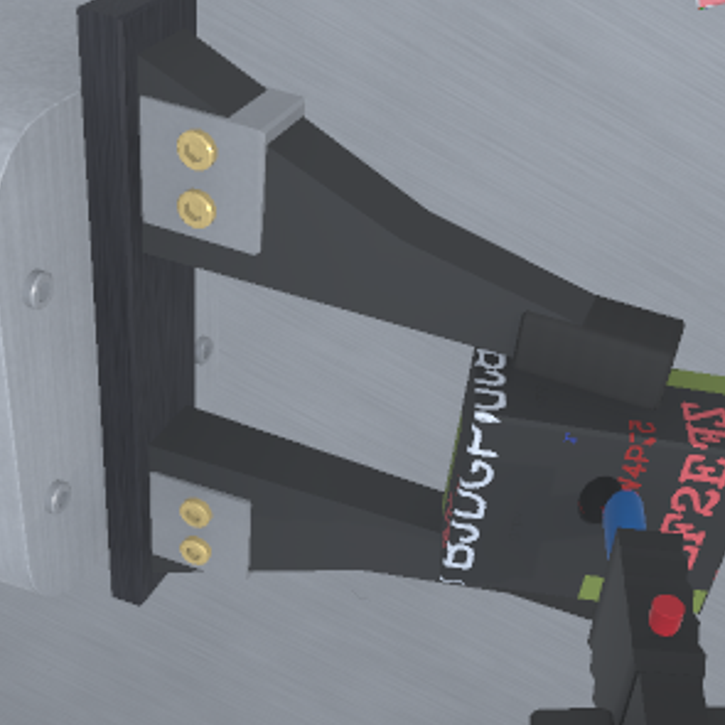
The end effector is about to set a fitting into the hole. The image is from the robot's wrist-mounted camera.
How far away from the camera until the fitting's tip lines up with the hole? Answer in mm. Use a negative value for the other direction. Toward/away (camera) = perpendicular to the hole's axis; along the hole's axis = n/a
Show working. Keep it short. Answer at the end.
Tip at (622, 511), hole at (600, 501)
Gap along the axis ≈ 0.1 mm
Pushed straight in, it lands at (622, 510)
Its miss has a component of 11.7 px away from the camera
Scale that way ≈ 5.77 px/mm
Offset = 11.7 / 5.77 = 2.0 mm
Answer: -2.0

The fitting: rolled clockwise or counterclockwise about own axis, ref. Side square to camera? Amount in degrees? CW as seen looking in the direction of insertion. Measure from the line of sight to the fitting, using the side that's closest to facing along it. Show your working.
Across its tip, its midline runs from (603, 509) to (641, 513)
Square to the camera, that would run from (603, 513) to (642, 508)
So it's rolled about 17° clockwise
Answer: Clockwise, 17°

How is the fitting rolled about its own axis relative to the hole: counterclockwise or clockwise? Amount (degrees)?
Counterclockwise, 3°

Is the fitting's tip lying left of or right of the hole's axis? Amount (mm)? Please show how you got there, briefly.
Tip at (622, 511), hole at (600, 501)
Gap along the axis ≈ 0.1 mm
Pushed straight in, it lands at (622, 510)
Its miss has a component of 20.7 px right
Scale that way ≈ 7.63 px/mm
Offset = 20.7 / 7.63 = 2.7 mm
Answer: Right, 2.7 mm
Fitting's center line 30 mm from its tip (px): (645, 684)
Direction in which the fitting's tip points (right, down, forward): [-0.01, -0.64, 0.77]
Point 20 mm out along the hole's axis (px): (612, 610)
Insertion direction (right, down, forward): [-0.01, -0.64, 0.77]
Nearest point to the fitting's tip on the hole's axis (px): (600, 502)
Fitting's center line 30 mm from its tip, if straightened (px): (645, 684)
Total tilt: 0°
